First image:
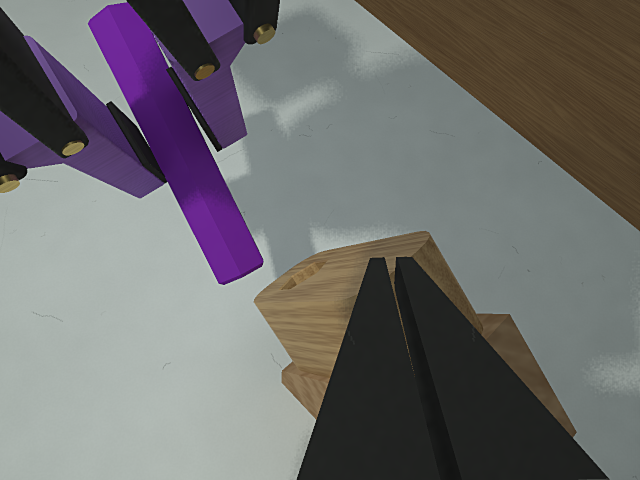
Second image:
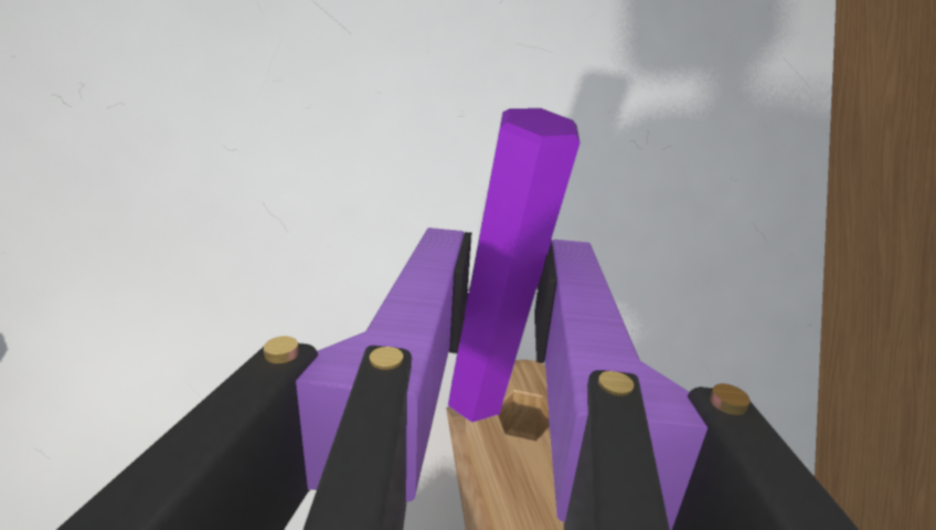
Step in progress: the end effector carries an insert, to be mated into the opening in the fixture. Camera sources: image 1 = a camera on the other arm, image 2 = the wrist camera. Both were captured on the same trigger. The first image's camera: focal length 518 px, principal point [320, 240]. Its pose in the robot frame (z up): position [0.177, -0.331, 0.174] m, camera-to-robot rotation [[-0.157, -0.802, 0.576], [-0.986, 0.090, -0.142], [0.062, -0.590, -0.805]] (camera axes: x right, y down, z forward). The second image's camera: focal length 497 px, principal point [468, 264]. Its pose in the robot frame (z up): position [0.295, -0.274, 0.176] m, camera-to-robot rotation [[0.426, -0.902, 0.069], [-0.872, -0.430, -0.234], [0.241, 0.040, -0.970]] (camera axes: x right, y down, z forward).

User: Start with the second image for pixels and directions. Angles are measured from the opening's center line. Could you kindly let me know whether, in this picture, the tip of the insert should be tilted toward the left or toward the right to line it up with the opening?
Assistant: The tip should be tilted toward the right.
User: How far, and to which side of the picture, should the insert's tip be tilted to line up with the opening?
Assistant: 7° to the right
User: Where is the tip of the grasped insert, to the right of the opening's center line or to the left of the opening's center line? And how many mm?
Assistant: 16 mm left
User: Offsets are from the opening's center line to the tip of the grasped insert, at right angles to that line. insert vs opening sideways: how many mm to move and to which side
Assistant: 16 mm, right
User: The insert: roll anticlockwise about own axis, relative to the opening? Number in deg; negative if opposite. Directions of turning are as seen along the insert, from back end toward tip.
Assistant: -23
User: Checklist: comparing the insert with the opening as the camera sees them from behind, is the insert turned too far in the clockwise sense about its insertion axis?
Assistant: Yes
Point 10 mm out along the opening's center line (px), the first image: [287, 250]
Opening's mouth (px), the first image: [303, 274]
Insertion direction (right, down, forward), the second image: [-0.02, 0.77, 0.64]
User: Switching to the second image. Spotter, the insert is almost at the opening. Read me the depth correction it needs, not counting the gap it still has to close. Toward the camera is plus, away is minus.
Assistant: -5 mm
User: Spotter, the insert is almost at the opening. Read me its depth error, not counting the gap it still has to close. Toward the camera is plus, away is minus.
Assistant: +5 mm
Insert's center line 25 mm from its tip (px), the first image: [208, 204]
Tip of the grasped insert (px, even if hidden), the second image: [474, 399]
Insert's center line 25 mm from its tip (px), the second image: [487, 344]
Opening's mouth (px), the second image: [524, 414]
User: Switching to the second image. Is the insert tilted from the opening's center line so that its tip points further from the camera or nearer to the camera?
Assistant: Nearer
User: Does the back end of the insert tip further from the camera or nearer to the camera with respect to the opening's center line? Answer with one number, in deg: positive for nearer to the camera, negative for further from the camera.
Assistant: -3
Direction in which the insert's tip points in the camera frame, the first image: [0.43, 0.90, 0.11]
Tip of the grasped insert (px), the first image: [243, 274]
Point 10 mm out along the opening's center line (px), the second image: [527, 396]
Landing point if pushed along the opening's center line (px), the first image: [263, 304]
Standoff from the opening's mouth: 12 mm
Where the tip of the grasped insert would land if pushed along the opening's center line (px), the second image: [473, 421]
